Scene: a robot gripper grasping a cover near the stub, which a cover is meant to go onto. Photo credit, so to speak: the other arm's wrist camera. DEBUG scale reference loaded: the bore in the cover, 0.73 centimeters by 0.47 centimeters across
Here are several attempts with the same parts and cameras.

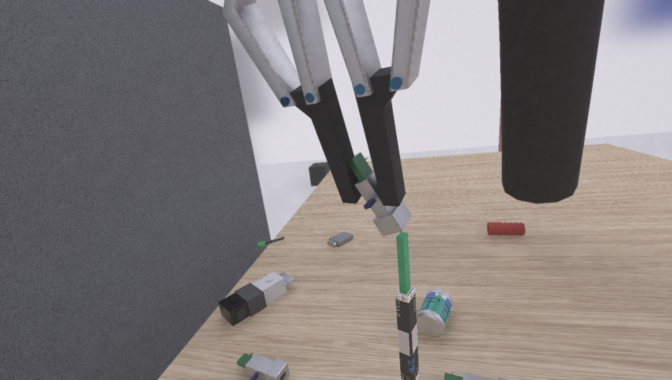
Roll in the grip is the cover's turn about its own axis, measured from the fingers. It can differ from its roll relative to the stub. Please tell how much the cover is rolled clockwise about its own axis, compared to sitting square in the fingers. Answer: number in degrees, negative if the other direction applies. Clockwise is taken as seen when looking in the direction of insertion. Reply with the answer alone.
+2

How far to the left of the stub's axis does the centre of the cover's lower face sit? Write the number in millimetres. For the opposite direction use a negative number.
+2.3

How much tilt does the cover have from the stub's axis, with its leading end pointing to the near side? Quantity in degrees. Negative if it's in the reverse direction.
0

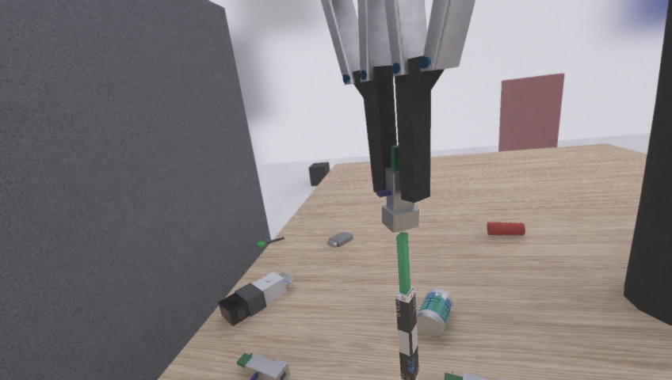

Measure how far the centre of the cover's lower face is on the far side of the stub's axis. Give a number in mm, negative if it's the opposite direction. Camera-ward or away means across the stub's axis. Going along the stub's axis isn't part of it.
+2.4

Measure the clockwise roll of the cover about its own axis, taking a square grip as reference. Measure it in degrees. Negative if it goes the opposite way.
+16

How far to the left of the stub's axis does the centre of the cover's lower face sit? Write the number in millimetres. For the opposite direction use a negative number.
+0.9

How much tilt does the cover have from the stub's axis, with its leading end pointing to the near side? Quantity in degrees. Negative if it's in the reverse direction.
-4

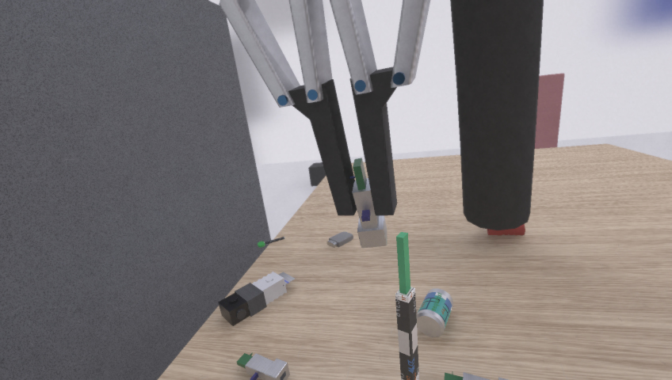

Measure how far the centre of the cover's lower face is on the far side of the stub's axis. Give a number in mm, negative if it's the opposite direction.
-6.8

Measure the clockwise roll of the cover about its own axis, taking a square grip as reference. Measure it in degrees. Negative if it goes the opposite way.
-11

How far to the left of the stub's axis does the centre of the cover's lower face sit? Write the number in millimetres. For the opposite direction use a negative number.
+15.2

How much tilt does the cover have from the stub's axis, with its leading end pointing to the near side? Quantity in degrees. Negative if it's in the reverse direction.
-10

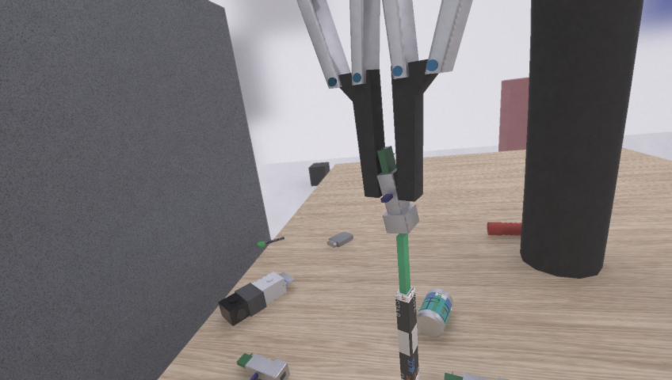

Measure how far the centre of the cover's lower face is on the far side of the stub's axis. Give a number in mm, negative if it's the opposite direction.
+0.9

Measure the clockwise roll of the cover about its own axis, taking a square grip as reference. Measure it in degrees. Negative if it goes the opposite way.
0

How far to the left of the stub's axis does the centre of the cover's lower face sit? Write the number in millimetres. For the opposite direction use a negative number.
-0.9

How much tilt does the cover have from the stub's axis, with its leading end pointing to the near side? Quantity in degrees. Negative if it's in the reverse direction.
+2

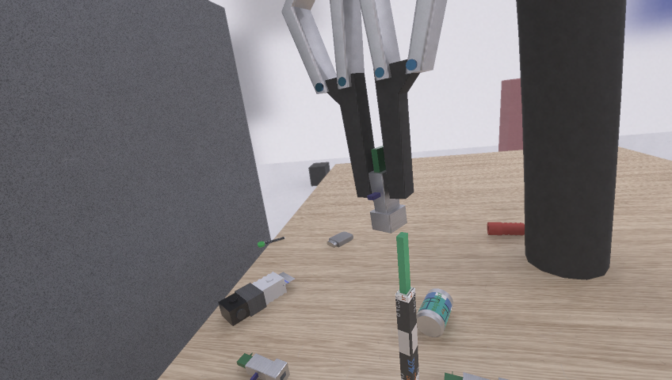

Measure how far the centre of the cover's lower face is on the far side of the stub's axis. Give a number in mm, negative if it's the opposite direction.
+3.2

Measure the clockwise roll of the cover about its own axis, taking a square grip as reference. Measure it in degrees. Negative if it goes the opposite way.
+10

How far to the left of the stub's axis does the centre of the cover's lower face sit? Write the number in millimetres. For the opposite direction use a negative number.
+6.5

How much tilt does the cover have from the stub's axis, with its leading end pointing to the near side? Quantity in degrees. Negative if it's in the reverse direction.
+2

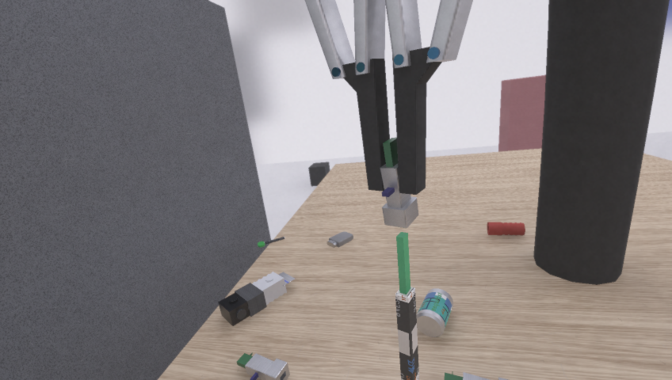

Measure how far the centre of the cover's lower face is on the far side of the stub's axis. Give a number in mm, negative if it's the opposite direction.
+1.4

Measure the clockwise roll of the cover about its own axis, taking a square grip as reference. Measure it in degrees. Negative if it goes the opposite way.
0

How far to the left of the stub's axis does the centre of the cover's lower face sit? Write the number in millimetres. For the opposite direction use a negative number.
-0.3

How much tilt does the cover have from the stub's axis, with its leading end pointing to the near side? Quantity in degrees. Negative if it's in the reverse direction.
-5

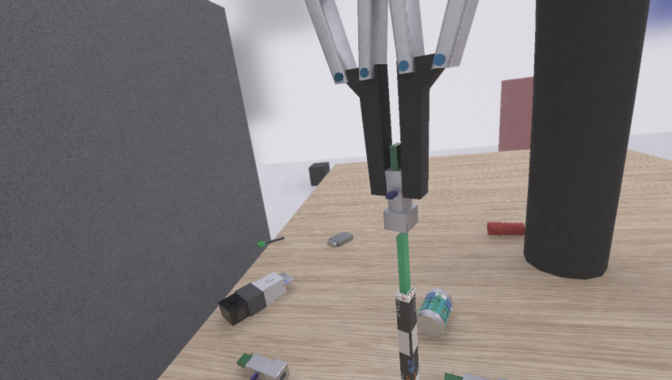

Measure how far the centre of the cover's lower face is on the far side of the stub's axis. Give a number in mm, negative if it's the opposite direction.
0.0

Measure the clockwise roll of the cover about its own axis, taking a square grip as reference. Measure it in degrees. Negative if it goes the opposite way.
0

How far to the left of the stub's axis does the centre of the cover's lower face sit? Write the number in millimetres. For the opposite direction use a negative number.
0.0

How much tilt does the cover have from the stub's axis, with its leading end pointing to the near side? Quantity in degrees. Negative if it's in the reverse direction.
0

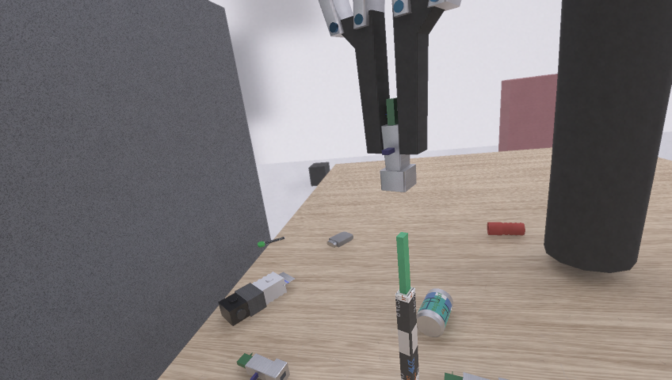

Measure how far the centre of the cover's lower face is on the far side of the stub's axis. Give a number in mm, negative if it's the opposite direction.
-0.2

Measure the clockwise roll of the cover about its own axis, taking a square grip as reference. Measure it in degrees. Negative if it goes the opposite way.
-4

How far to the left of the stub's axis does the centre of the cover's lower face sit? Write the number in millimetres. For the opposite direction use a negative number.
+0.1

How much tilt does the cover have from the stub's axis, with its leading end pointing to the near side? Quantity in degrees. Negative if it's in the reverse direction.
0
